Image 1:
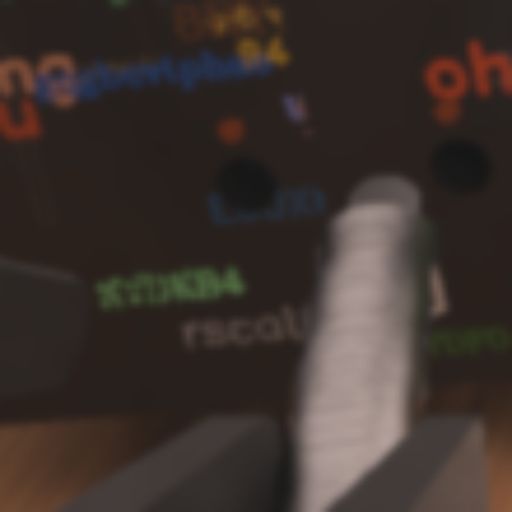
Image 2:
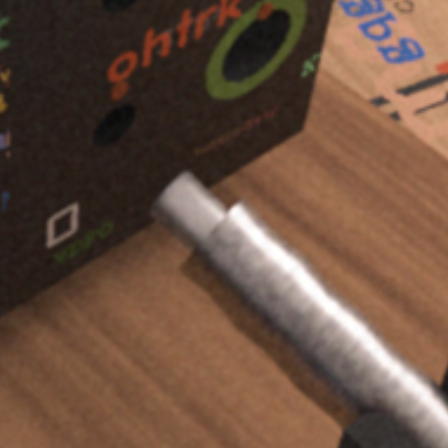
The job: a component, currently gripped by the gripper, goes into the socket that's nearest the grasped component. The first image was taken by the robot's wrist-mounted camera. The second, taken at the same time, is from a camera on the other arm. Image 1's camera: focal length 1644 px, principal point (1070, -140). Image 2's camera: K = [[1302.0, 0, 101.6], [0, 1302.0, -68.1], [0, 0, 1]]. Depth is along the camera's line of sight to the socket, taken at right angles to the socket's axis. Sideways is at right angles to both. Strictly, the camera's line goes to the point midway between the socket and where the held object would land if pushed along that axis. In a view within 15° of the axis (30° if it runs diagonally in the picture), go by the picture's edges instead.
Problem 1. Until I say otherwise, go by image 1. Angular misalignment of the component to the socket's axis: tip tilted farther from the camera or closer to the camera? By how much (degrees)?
closer, 4°

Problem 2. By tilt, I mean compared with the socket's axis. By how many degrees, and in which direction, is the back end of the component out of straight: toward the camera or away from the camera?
4°, away from the camera

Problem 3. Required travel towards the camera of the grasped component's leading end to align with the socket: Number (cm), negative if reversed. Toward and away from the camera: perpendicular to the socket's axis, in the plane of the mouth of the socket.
-0.05

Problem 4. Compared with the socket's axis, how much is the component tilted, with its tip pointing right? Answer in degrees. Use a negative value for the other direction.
-20

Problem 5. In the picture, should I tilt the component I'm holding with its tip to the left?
No
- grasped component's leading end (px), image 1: (386, 199)
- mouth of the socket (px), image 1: (460, 166)
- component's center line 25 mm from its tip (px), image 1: (352, 443)
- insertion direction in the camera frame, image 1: [-0.02, -0.28, 0.96]
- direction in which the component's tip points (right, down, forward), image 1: [-0.25, -0.52, 0.82]
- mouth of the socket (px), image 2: (114, 126)
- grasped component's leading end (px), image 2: (167, 191)
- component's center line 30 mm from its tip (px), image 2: (416, 434)
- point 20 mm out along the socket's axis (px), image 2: (248, 266)
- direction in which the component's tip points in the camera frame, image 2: [-0.71, -0.66, 0.25]
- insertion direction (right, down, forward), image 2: [-0.60, -0.55, 0.57]
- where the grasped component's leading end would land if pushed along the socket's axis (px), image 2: (98, 118)
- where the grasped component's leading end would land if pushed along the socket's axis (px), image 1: (431, 142)

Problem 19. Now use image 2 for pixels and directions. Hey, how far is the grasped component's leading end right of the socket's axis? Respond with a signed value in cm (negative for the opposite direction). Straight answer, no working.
-0.06
